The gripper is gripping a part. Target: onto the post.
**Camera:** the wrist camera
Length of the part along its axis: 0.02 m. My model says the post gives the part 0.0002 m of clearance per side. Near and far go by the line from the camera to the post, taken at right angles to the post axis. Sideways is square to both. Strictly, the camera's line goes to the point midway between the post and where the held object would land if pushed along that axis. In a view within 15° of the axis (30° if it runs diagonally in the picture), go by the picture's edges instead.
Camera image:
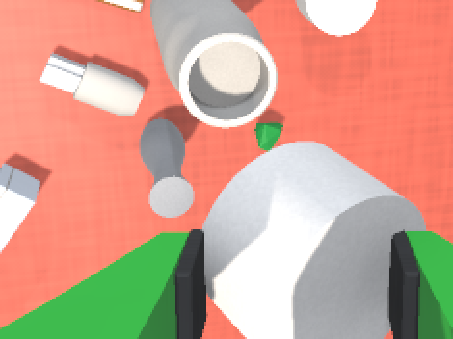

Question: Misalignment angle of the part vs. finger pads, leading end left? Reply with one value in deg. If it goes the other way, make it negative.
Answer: 37

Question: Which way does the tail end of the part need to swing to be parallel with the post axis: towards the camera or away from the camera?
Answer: towards

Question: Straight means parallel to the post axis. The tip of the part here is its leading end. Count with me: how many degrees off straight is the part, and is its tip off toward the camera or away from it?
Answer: 17 degrees, toward the camera.

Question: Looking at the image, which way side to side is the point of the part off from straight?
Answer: Left

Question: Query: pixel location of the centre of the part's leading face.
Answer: (277,226)

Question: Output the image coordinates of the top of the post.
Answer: (229,81)

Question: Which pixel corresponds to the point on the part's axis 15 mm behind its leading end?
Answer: (332,273)

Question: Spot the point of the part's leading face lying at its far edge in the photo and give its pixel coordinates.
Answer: (300,283)

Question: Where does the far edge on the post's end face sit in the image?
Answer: (249,120)

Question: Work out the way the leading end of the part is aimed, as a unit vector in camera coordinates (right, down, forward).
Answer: [-0.61, -0.33, 0.72]

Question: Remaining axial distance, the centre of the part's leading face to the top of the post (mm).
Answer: 89 mm

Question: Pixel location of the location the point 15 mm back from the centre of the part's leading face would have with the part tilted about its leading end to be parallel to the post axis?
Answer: (299,271)

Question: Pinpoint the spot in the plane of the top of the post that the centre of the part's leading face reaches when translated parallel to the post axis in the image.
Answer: (210,83)
